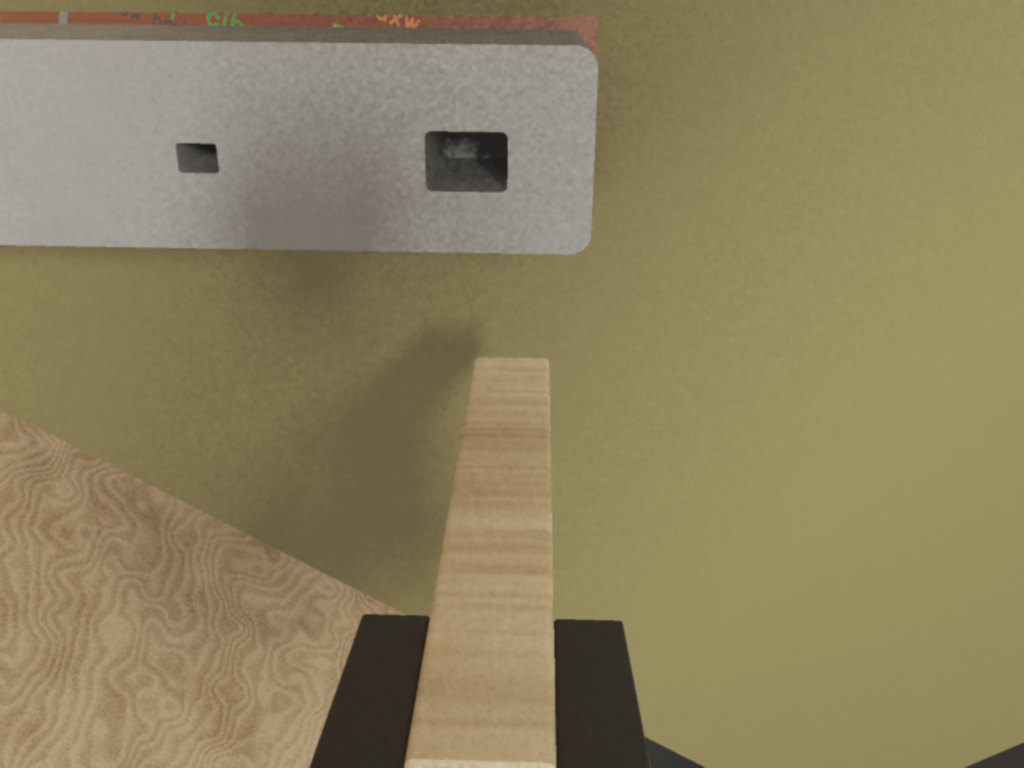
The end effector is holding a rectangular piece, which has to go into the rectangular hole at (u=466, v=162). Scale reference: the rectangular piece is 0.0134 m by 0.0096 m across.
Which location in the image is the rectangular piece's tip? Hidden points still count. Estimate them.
[511, 381]
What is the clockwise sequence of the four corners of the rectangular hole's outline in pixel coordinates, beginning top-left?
[424, 130], [508, 132], [507, 192], [425, 191]
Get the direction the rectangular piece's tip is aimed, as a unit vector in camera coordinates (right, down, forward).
[0.03, -0.40, 0.92]
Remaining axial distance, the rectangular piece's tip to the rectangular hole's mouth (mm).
Can't tell exactly when looking along the axis: probably 0 to 7 mm. A side view would settle it.
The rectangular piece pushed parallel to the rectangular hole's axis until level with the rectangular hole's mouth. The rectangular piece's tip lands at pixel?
[512, 377]
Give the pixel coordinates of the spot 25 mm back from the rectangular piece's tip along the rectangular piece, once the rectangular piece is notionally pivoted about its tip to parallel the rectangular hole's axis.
[507, 443]
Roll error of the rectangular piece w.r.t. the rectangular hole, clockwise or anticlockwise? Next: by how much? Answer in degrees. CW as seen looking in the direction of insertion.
0°
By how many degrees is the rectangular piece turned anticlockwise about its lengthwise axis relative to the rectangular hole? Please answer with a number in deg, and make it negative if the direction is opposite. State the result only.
0
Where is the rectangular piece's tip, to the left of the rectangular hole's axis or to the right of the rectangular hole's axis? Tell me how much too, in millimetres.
14.4 mm right
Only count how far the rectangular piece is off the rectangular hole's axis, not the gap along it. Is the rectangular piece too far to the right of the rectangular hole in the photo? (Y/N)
Y
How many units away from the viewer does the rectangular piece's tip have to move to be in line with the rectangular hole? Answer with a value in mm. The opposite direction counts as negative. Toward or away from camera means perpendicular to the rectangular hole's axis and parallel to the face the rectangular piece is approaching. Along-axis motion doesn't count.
-37.3
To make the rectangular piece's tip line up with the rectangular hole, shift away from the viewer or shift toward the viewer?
Toward
